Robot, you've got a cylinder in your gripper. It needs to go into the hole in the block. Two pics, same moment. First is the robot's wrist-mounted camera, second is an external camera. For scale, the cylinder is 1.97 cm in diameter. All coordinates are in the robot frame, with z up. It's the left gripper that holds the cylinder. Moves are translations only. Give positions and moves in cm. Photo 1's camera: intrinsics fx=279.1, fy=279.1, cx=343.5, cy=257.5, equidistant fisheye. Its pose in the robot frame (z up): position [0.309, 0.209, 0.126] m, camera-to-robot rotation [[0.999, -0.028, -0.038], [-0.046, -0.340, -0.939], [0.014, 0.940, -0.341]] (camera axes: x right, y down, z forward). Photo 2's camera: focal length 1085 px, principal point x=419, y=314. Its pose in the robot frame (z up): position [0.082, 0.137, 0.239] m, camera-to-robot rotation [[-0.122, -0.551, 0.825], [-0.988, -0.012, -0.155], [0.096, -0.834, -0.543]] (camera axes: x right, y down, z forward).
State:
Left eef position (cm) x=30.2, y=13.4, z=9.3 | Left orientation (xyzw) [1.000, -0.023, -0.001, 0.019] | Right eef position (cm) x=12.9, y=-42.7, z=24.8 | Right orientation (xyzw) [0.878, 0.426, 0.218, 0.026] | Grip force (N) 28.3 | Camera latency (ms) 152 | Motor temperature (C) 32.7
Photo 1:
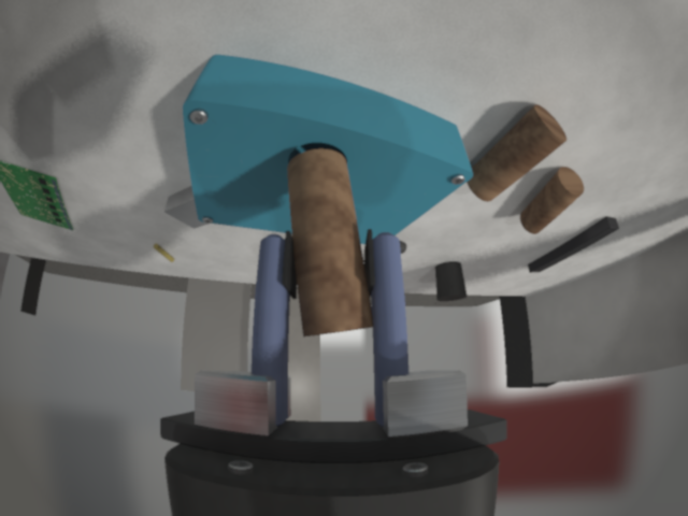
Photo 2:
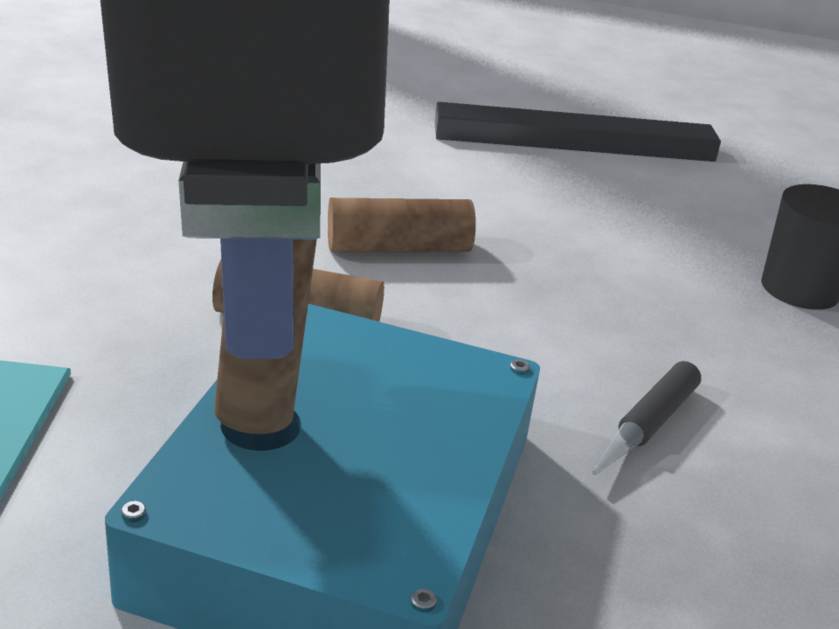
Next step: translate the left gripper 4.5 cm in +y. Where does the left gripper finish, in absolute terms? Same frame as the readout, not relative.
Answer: x=30.2, y=17.9, z=9.3
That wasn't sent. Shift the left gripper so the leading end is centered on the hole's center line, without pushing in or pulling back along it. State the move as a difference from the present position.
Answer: x=0.0, y=-0.2, z=0.0
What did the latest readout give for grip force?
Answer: 28.3 N
